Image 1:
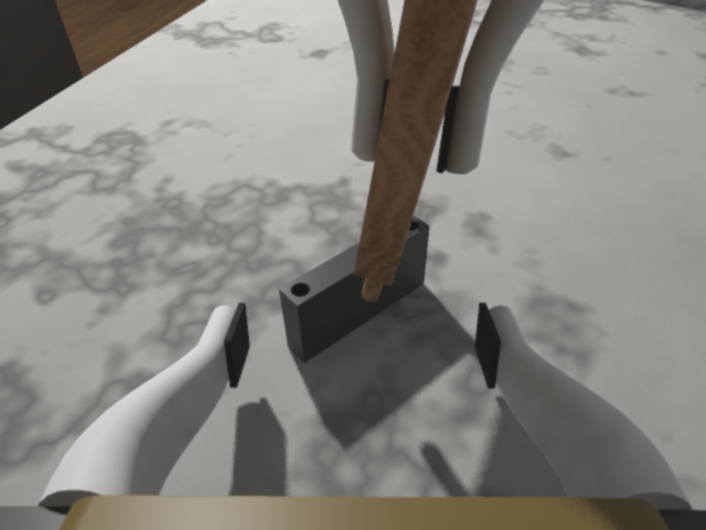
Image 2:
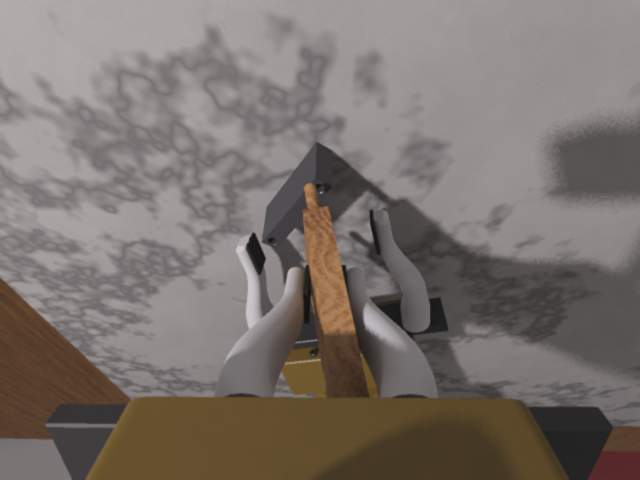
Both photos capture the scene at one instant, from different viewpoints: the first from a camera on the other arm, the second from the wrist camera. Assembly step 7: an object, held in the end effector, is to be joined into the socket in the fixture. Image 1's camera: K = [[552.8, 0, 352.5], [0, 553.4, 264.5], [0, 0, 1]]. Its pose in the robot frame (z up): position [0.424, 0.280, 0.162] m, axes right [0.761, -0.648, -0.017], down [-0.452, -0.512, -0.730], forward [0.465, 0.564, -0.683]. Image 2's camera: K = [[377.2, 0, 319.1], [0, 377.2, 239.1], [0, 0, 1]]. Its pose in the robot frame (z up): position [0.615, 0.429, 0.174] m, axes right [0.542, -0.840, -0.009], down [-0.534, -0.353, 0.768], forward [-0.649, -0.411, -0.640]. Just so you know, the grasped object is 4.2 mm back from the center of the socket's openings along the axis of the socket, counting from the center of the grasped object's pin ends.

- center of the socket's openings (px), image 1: [358, 255]
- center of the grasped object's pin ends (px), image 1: [389, 238]
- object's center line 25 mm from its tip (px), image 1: [405, 175]
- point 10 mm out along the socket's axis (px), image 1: [358, 228]
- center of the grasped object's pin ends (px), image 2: [310, 216]
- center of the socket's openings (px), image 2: [294, 217]
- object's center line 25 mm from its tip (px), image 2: [319, 266]
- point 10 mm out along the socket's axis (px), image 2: [292, 233]
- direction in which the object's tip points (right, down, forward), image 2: [-0.16, -0.84, 0.52]
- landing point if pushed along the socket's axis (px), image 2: [311, 209]
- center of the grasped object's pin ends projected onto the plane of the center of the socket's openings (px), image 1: [389, 249]

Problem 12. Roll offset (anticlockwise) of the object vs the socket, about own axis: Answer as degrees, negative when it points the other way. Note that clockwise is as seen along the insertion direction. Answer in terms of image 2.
34

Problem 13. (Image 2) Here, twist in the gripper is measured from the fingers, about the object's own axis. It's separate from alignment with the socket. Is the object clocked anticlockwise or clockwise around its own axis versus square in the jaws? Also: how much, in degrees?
clockwise, 1 deg

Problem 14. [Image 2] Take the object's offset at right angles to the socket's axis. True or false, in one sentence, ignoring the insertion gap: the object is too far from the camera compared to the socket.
False, it is not too far from the camera.

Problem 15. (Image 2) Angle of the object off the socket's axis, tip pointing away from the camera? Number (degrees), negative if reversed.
-8

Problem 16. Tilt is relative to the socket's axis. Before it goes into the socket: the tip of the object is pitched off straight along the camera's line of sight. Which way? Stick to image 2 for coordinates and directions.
Toward the lens

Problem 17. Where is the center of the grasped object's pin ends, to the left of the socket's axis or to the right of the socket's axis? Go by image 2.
right

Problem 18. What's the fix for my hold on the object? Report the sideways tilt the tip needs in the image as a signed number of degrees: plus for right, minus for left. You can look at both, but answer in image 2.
10°

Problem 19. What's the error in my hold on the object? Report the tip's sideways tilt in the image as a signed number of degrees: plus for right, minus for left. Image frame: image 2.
-10°
